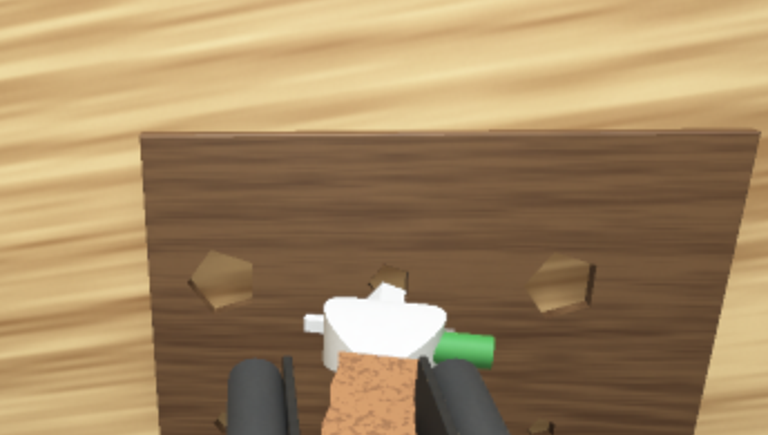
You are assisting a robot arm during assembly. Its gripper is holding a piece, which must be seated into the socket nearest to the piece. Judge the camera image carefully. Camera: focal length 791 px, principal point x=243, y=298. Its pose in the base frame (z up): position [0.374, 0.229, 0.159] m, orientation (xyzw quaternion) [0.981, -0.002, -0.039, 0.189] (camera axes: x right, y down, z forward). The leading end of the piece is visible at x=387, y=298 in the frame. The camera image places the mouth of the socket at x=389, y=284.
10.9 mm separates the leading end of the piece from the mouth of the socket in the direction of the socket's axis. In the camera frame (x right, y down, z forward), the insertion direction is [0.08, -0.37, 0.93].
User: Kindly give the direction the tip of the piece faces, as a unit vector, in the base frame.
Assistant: [0.15, 0.16, -0.98]
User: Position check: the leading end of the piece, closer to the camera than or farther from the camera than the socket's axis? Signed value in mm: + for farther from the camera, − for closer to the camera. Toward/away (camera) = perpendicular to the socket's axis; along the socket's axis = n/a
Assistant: -1.6
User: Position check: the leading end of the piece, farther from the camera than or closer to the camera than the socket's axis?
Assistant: Closer
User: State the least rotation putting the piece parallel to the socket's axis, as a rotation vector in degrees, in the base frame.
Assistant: [-9, 9, 0]
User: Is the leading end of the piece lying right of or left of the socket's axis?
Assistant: Left
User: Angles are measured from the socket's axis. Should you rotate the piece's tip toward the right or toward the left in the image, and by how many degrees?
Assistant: Toward the left, 11°
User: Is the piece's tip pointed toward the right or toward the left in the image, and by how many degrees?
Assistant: Toward the right, 11°
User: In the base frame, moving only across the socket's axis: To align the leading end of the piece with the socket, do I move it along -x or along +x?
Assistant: +x
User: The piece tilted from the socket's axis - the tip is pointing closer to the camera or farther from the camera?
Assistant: Closer
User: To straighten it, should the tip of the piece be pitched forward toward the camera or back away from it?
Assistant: The tip should be pitched back away from the camera.
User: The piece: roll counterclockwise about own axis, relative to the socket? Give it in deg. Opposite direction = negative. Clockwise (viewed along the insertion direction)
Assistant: -1
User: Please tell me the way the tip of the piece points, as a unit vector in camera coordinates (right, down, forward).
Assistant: [0.22, -0.51, 0.83]
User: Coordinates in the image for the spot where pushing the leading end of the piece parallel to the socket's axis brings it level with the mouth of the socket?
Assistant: x=382, y=278
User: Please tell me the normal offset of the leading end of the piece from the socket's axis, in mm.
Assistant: 1.9 mm
